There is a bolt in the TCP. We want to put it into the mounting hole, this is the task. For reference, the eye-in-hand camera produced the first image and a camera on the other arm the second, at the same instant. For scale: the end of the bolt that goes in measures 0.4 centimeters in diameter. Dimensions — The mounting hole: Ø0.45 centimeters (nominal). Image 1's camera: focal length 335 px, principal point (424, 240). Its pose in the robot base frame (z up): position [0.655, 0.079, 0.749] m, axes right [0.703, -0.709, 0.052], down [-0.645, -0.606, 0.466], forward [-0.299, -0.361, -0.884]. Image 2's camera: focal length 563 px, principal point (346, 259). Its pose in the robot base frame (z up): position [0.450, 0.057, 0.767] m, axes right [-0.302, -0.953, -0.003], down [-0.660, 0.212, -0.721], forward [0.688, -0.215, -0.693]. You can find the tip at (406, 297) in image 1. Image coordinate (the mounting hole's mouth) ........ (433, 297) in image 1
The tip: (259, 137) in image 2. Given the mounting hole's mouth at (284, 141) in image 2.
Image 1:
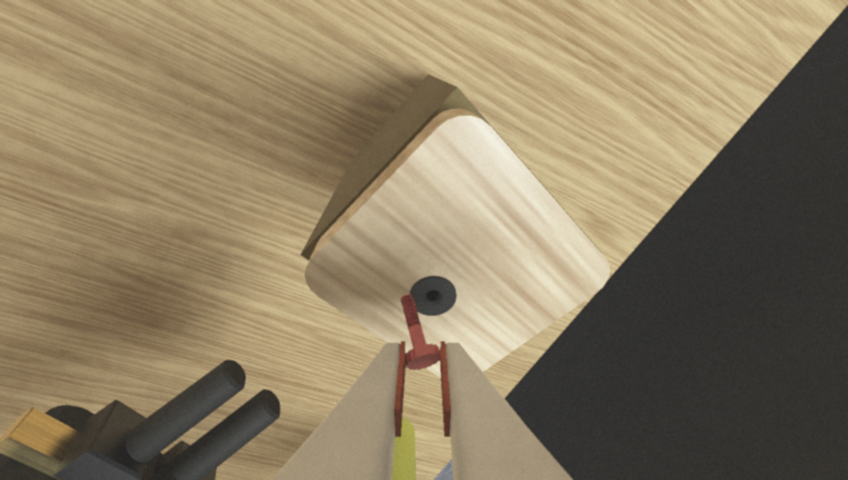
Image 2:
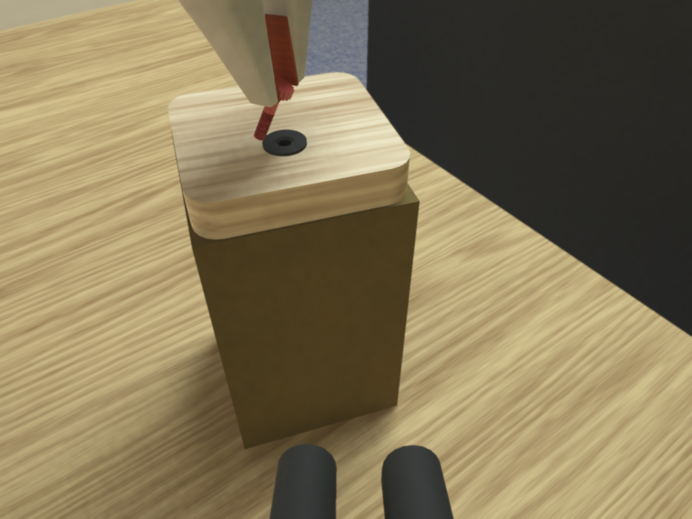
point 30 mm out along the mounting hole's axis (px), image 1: (442, 375)
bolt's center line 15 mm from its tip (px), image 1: (419, 344)
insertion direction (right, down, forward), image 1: [-0.05, -0.47, 0.88]
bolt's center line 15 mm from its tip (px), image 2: (274, 97)
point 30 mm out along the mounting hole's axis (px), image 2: (276, 54)
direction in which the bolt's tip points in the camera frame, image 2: [-0.41, 0.68, 0.61]
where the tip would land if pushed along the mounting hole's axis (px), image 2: (260, 150)
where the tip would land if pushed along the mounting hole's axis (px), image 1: (406, 287)

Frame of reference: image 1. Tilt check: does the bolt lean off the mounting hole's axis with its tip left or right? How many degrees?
left, 11 deg

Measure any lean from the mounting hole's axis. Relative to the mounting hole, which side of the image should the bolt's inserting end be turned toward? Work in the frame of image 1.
Right

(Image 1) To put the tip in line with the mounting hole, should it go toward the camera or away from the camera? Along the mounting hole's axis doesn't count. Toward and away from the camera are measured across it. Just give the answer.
away

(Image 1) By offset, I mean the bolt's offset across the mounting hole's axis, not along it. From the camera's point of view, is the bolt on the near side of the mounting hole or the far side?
The near side.

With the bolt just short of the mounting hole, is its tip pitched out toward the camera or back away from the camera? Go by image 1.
Out toward the camera
